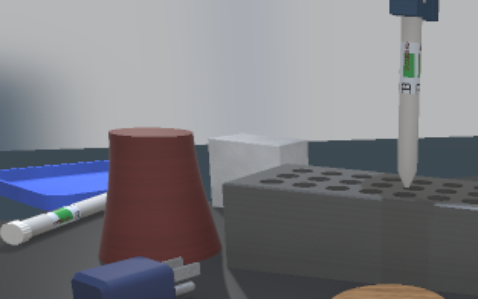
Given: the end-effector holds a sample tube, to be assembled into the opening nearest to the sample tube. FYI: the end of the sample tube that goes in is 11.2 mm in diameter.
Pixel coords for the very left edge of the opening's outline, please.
(392, 194)

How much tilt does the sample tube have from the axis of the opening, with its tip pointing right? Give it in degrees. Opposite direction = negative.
0

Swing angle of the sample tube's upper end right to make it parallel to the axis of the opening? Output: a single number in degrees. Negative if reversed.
0

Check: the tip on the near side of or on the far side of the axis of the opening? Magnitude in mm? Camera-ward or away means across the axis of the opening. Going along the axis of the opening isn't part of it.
Unclear from this view: somewhere between 6.0 mm to the near side and 12.0 mm to the far side. I'd look again from closer, or from another side.

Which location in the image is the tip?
(406, 187)

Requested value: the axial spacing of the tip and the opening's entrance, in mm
4.8 mm

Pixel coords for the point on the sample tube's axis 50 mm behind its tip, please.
(409, 99)

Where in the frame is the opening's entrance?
(404, 194)

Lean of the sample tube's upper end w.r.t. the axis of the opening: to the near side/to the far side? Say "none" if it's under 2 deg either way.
none

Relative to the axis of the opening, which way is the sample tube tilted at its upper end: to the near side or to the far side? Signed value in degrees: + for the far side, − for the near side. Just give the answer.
0

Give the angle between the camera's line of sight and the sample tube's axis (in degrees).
78 deg

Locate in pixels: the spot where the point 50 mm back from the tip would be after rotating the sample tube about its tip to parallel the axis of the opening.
(409, 99)

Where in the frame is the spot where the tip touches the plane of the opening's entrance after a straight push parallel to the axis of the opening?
(406, 195)
